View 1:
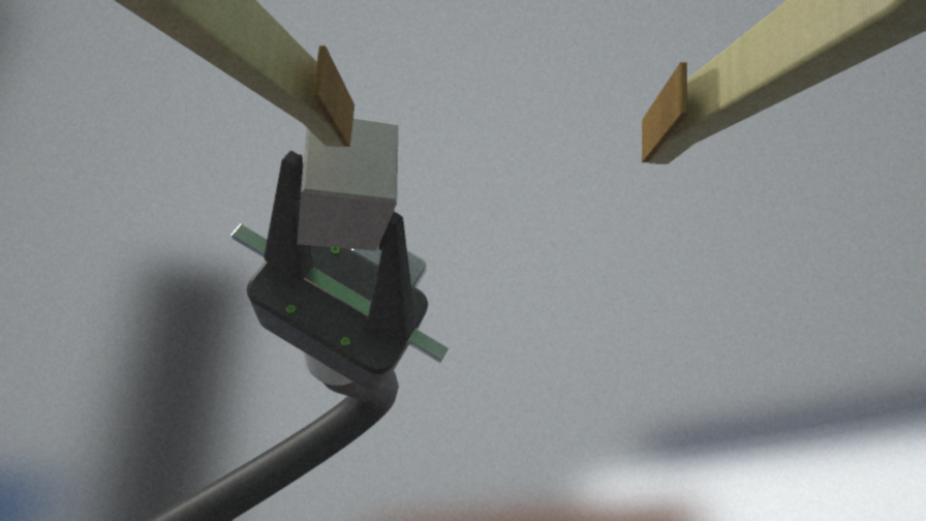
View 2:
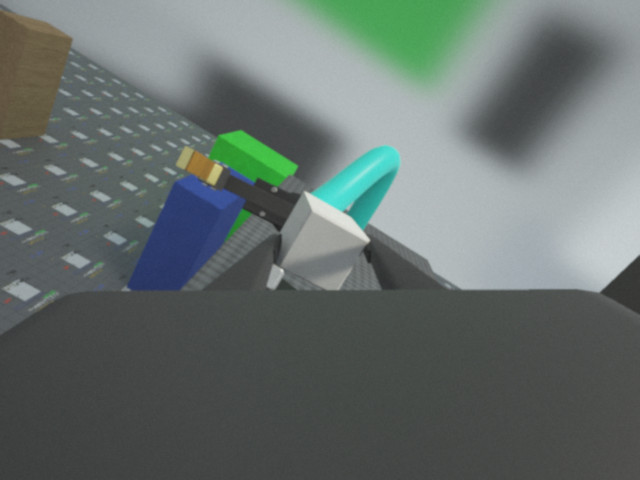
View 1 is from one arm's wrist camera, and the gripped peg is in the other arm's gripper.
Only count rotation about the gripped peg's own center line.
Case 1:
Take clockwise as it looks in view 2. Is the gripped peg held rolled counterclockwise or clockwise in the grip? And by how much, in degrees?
31° clockwise
